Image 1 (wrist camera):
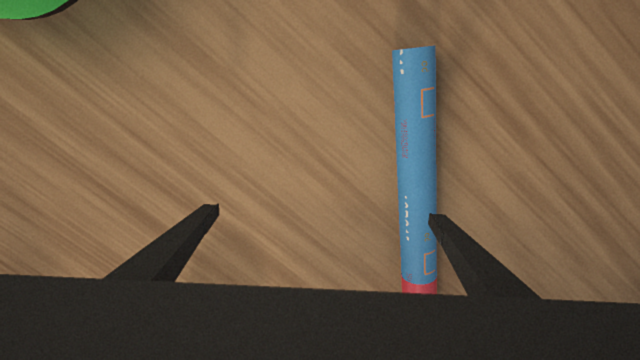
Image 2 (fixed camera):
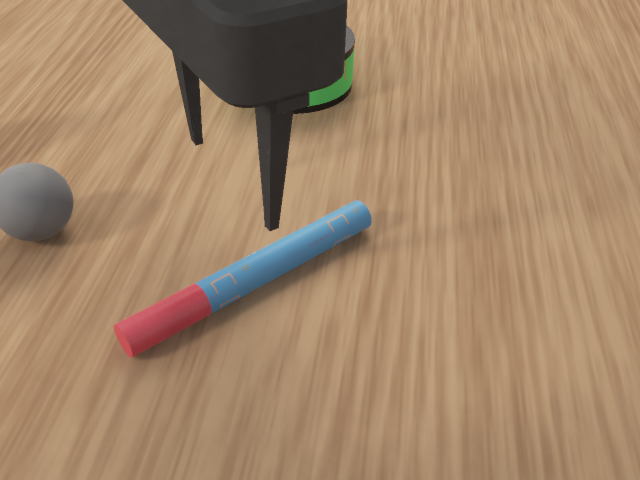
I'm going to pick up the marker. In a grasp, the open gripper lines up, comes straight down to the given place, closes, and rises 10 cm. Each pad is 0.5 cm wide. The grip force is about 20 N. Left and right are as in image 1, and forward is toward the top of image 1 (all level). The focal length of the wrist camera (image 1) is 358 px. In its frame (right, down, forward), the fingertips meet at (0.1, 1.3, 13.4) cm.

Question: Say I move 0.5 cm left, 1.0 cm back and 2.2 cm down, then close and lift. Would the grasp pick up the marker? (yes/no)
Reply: no

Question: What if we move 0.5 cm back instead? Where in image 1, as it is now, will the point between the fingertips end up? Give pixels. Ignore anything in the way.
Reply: (323, 225)

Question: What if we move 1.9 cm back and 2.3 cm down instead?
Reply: (324, 231)

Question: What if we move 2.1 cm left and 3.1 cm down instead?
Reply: (279, 184)

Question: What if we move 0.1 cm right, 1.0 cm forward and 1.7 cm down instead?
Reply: (326, 174)

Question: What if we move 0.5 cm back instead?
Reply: (323, 225)

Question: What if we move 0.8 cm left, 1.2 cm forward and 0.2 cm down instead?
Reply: (303, 182)

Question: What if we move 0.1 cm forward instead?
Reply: (323, 212)
